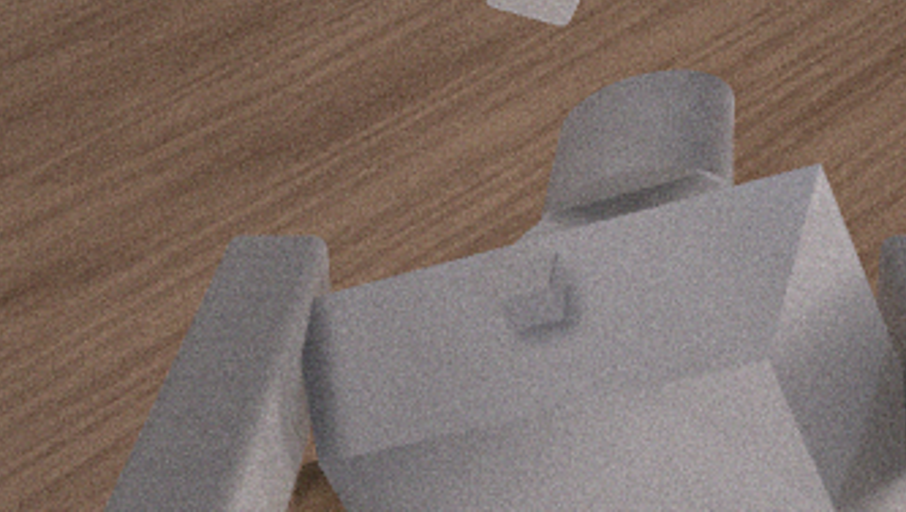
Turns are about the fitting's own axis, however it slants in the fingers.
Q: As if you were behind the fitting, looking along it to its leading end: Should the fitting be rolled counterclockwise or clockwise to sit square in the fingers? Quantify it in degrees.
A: 22 deg clockwise
